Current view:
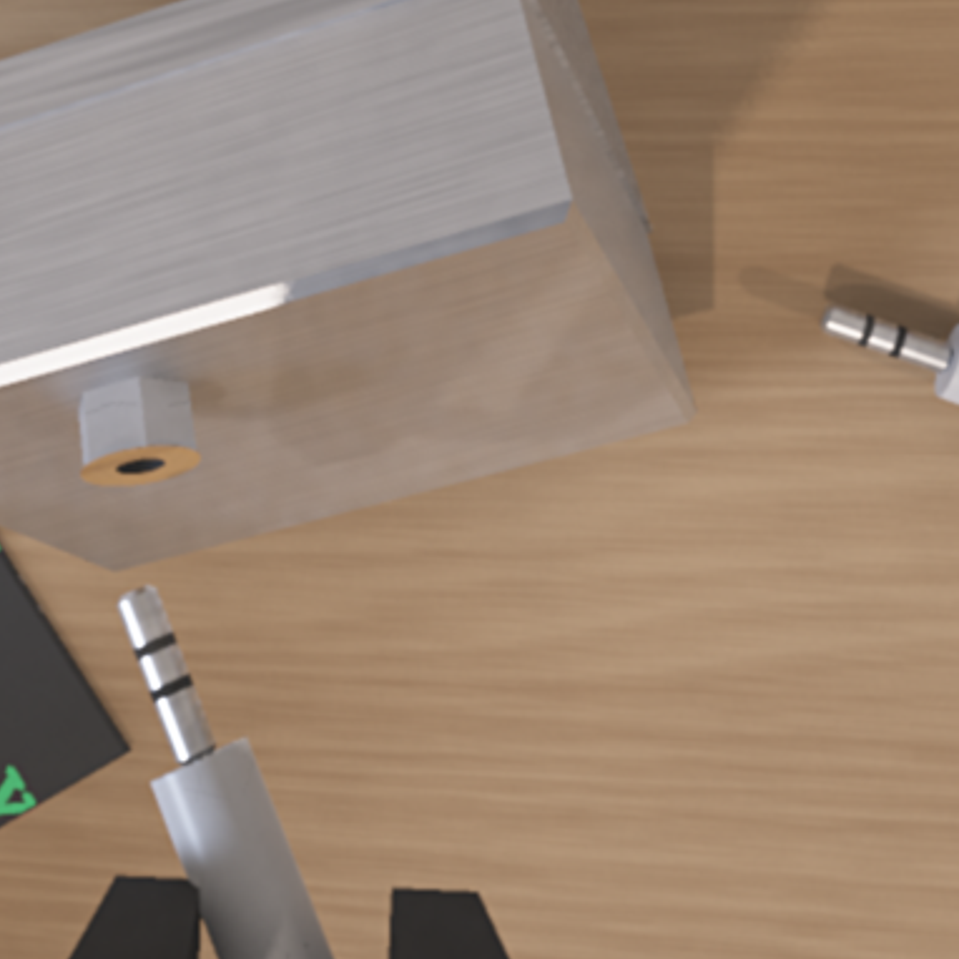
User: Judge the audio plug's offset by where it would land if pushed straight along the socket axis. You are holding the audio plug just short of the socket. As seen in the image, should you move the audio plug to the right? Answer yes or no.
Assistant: Yes

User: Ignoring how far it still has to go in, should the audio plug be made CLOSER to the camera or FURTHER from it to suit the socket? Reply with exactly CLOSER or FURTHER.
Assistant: CLOSER

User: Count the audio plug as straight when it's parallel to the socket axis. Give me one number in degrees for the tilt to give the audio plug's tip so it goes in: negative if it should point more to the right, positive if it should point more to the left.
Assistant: -15°

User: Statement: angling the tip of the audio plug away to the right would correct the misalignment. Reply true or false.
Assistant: true

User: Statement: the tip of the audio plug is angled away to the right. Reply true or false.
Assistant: false

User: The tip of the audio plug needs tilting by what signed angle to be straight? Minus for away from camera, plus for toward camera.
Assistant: -10°

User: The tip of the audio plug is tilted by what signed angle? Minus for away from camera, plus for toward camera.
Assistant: +10°

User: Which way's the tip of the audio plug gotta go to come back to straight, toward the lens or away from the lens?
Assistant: Away
